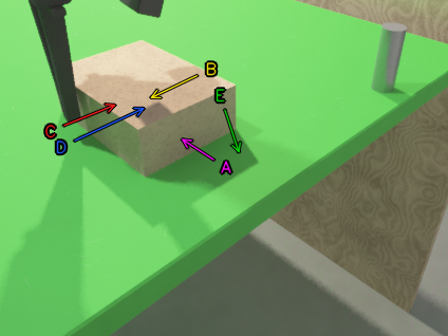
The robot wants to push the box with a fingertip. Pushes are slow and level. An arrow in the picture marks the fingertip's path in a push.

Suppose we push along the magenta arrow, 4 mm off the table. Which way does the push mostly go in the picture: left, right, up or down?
left

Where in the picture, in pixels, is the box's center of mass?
(143, 99)

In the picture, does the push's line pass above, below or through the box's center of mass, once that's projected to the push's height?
Through it

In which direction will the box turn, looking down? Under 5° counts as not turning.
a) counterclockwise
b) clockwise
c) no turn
c
